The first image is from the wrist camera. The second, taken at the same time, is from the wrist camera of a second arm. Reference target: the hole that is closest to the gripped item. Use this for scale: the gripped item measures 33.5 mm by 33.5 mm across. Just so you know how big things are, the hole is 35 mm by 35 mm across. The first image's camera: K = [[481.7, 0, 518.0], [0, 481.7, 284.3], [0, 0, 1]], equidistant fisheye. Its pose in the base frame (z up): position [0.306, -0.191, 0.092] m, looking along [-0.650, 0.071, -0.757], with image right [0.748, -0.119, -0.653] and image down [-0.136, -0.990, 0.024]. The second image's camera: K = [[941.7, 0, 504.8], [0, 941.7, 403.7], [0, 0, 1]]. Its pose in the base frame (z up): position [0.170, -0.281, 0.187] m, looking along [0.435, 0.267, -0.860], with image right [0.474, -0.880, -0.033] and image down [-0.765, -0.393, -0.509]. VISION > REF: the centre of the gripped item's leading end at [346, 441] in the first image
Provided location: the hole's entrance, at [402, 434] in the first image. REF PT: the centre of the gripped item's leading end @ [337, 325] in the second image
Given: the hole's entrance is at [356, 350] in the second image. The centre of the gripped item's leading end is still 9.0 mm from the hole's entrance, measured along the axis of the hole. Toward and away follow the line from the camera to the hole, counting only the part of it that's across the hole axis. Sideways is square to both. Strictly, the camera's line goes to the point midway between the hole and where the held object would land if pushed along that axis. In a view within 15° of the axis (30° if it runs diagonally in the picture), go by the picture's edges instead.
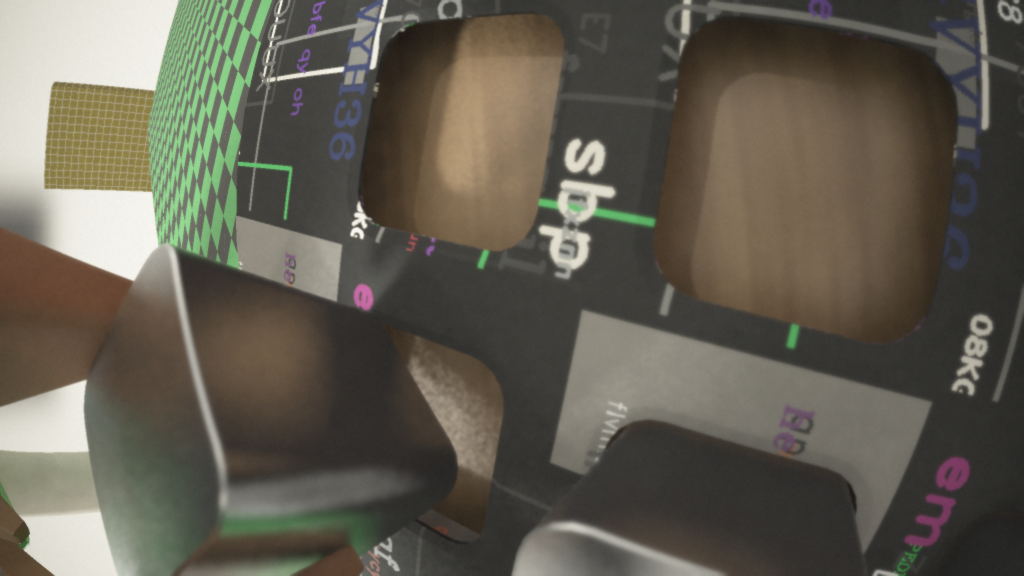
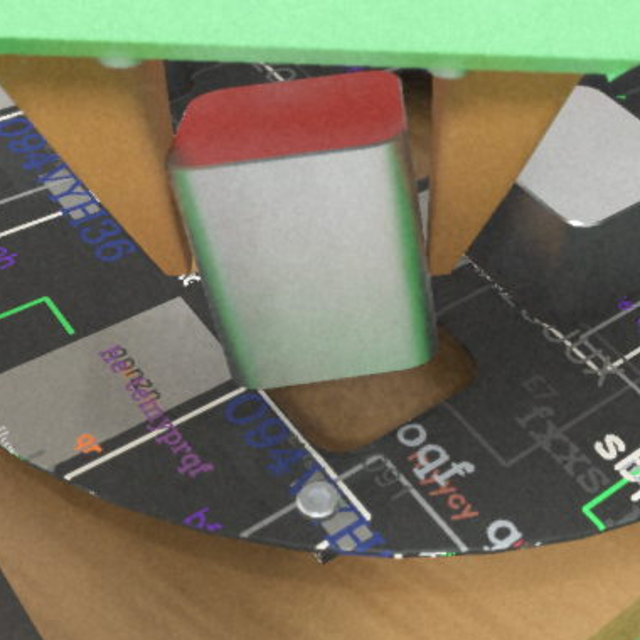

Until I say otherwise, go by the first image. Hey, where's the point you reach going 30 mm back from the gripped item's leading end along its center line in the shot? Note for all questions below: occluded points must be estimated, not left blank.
[179, 436]
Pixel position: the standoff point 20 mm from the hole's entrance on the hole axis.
[309, 475]
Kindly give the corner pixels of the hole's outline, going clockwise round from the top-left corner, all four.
[340, 308], [507, 371], [475, 559], [334, 473]
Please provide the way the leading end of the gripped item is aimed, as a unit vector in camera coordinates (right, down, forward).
[0.39, 0.25, 0.88]
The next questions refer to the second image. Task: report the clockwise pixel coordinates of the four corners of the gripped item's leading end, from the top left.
[250, 291], [426, 268], [439, 365], [230, 394]
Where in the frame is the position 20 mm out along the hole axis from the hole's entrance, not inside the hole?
[356, 269]
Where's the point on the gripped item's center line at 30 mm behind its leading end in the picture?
[299, 157]
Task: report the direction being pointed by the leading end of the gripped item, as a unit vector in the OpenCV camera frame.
[0.08, 0.80, 0.60]
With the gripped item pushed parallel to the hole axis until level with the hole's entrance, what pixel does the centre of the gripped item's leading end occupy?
[337, 360]
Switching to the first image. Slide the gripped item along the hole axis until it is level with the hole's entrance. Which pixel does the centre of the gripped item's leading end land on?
[385, 425]
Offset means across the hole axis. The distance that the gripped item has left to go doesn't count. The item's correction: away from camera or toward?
Toward the camera.
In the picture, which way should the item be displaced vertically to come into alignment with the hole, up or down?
Down
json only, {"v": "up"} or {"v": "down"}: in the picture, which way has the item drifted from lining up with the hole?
{"v": "up"}
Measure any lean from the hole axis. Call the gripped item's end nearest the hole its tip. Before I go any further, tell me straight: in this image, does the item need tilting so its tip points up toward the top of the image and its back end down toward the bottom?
Yes
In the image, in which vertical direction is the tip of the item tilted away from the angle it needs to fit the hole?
Down
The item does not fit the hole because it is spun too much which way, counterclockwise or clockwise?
clockwise
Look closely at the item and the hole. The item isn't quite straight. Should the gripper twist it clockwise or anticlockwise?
anticlockwise
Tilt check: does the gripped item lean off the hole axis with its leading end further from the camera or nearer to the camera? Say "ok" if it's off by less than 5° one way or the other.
further
